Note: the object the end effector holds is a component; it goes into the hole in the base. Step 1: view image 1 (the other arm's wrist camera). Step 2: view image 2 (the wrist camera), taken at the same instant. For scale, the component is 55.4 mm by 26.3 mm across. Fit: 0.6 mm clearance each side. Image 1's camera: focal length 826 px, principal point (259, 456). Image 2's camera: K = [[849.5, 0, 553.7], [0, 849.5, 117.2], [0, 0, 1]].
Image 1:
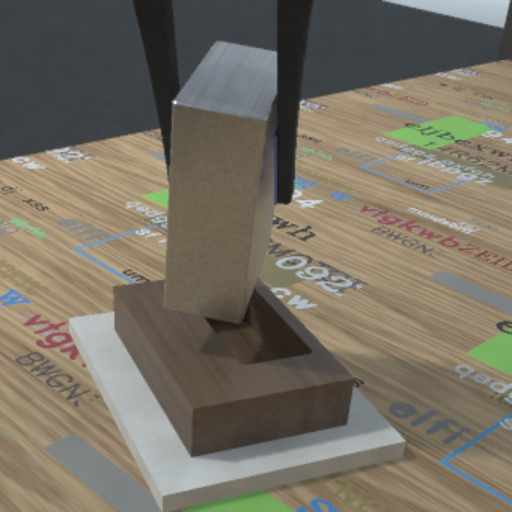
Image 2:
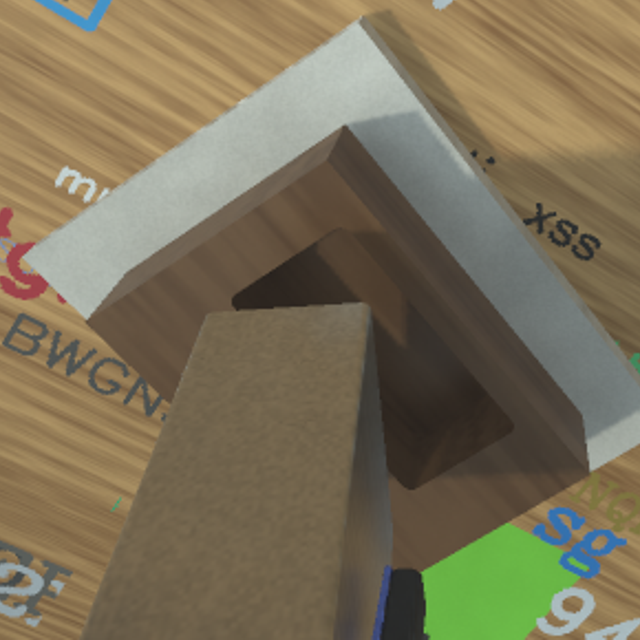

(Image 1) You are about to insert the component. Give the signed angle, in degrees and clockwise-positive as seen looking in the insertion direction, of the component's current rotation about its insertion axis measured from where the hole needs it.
+34°

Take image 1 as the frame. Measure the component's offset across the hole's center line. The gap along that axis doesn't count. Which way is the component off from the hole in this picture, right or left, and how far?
Left, 10.1 mm

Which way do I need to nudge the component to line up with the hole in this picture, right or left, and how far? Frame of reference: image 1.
Right, 10.1 mm

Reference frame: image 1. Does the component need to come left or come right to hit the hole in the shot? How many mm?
Right, 10.1 mm

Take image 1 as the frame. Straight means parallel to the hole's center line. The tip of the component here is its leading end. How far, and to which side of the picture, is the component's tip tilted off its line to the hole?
3° to the left

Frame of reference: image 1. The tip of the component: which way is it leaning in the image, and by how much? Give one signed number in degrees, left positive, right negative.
3°

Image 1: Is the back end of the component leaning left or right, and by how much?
Right, 3°

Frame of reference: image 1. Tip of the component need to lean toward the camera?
Yes

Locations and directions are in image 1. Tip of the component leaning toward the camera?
No
